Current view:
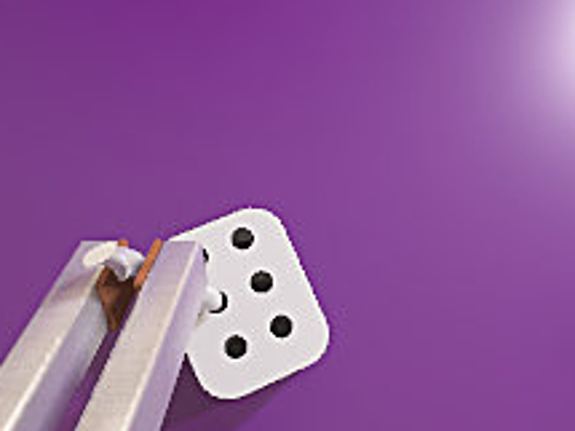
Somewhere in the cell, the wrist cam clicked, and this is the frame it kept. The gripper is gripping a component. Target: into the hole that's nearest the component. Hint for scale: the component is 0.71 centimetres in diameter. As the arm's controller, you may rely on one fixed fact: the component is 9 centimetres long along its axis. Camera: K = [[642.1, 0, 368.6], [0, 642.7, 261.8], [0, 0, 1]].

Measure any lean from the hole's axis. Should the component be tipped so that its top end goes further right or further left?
right
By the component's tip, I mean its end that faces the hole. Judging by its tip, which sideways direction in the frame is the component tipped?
Right
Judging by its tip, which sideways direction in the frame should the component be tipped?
Left
